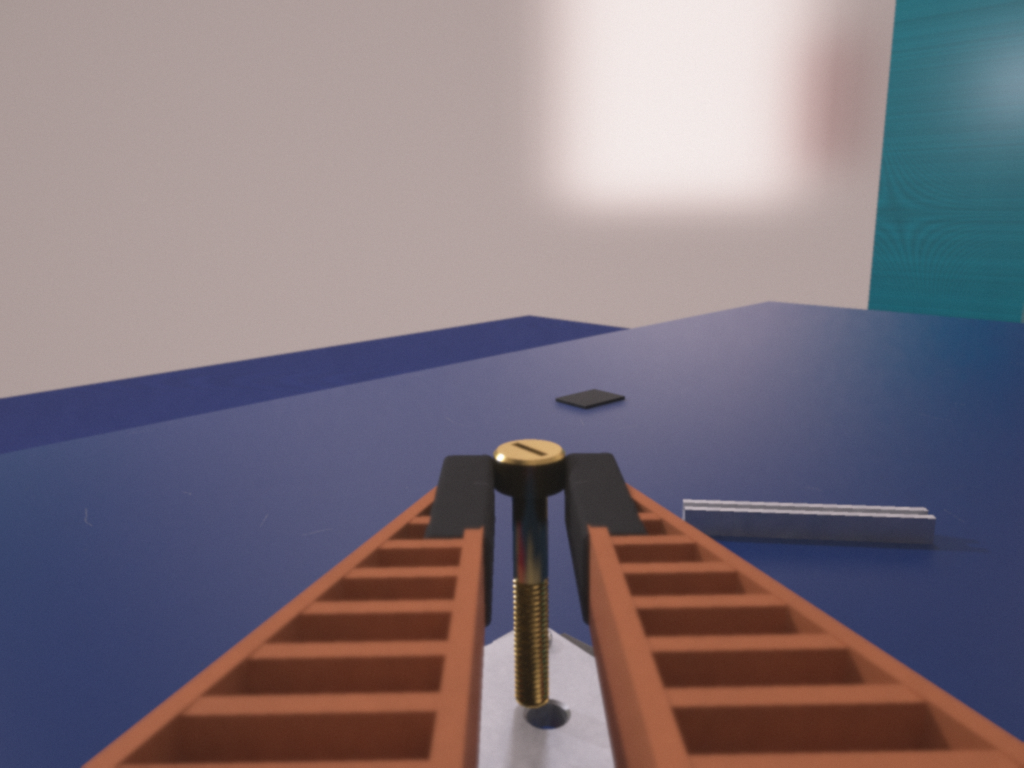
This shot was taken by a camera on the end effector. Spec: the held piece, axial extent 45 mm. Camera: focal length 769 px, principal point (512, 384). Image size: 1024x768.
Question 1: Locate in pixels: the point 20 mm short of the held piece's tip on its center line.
(530, 591)
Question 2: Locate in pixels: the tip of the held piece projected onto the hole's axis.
(546, 704)
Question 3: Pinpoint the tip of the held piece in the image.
(532, 698)
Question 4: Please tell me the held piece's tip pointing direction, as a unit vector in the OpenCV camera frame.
[0.02, 0.97, 0.23]
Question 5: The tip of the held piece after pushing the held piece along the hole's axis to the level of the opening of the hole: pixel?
(532, 707)
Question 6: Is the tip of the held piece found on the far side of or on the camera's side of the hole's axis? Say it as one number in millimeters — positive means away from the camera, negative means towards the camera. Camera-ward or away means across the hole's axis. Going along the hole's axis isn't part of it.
1.7
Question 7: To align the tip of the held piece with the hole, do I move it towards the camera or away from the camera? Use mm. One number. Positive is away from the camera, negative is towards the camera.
-1.7
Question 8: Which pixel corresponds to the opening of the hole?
(547, 713)
